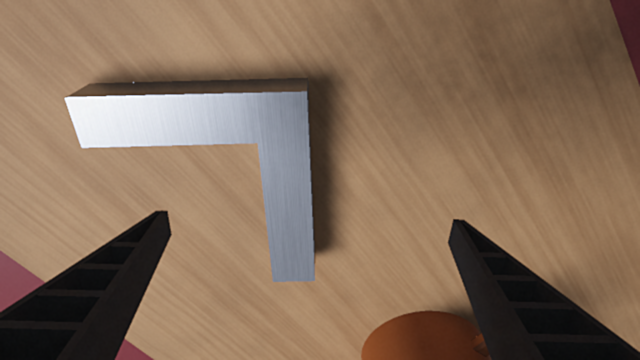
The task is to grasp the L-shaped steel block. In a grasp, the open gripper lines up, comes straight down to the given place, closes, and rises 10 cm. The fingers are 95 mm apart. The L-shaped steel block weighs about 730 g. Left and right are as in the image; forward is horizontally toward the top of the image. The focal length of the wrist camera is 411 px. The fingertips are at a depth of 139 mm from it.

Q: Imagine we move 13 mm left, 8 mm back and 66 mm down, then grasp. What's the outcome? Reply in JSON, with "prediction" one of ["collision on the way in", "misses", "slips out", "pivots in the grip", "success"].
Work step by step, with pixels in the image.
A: Open fingertips: (189, 156) and (384, 163)
Their height above the table: 12 mm
Way in: clear.
The fingers overlap it by 9 mm from their tips.
Width at the pads: 23 mm
Once gripped, the pads press on it head-on.
Weight: about 730 g
Center of mass: (241, 157), 22 mm horizontally from the middle of where it's gripped
The pads can hold that.
Answer: {"prediction": "success"}

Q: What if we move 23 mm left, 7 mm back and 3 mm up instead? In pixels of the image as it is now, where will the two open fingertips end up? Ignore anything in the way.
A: (103, 243) and (383, 251)

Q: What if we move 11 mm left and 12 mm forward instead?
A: (128, 191) and (422, 201)
